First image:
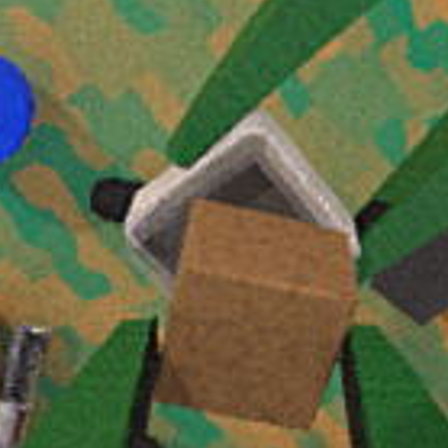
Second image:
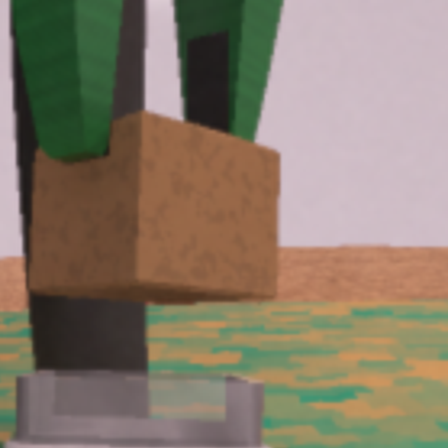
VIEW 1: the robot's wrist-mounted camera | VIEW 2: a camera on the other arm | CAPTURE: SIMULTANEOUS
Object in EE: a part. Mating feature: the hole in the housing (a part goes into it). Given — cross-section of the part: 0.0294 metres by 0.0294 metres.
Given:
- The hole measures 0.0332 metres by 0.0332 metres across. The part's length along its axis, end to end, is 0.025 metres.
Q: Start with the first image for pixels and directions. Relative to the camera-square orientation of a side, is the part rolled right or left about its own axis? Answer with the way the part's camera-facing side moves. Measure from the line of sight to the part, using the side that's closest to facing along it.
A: right
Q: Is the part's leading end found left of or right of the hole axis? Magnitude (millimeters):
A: right, 2.4 mm
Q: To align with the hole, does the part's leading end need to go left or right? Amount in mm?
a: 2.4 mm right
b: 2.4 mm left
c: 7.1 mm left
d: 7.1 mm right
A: b
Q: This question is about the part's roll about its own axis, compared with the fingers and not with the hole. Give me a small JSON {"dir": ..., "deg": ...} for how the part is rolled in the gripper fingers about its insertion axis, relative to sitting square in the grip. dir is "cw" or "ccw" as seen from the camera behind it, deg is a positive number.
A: {"dir": "cw", "deg": 12}
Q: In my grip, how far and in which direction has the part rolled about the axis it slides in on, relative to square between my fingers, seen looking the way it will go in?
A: 12° clockwise
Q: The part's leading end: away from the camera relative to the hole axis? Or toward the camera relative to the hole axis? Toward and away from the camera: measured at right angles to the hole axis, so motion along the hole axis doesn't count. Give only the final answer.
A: toward
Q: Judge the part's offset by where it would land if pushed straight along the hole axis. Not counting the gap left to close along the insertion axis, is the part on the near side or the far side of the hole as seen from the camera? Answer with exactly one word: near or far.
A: near
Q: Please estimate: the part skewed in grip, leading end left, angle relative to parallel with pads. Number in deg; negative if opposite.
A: -1
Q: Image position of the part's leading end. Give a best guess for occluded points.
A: (252, 278)
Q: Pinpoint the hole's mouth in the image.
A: (241, 262)
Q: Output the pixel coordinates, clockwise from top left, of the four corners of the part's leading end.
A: (197, 200), (341, 232), (302, 349), (170, 321)
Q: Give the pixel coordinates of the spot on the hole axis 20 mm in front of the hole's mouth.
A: (238, 314)
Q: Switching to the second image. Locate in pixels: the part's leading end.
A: (150, 296)
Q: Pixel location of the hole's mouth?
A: (140, 374)
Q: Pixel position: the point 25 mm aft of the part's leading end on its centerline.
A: (155, 148)
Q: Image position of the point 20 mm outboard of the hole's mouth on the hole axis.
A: (143, 257)
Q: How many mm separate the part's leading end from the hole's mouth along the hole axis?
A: 13.1 mm
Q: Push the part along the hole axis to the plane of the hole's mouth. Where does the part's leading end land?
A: (148, 376)
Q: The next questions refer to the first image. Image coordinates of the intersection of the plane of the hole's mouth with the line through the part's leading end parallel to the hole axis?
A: (253, 247)
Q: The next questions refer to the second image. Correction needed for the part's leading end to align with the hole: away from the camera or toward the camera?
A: away
